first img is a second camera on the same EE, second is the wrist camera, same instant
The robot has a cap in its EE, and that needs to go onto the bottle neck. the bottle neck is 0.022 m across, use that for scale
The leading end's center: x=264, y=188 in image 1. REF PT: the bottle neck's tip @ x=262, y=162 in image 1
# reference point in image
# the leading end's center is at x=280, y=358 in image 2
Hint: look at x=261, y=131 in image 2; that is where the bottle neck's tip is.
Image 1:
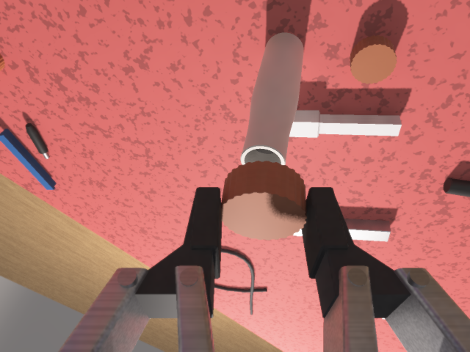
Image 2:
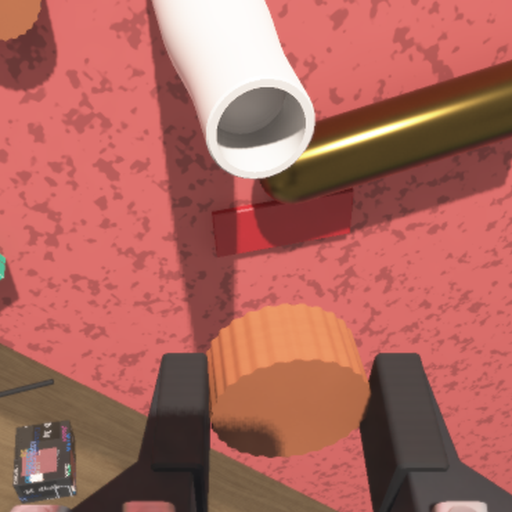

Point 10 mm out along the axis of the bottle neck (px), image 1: x=259, y=177
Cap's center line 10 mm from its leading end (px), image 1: x=262, y=212
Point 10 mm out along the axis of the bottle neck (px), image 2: x=273, y=159
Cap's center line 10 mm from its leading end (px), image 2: x=289, y=401
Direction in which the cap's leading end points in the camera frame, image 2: [-0.11, -0.72, 0.69]
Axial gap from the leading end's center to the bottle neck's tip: 36.7 mm
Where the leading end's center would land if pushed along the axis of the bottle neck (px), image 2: x=240, y=235
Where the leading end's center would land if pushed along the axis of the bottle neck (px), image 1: x=275, y=122
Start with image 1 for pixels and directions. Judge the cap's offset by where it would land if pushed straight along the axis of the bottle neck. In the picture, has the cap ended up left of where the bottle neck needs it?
No
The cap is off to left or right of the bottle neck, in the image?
Right
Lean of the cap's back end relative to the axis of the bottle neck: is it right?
Yes
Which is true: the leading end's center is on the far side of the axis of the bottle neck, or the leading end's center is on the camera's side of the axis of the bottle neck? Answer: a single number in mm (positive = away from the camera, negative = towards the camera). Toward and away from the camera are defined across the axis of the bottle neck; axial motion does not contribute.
-25.3
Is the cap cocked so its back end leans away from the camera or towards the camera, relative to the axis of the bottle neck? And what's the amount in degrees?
1 degree away
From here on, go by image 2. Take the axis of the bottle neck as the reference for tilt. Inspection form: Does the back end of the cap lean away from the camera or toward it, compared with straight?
The back end leans 3° toward the camera.
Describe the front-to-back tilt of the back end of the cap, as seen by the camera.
Leaning toward the camera
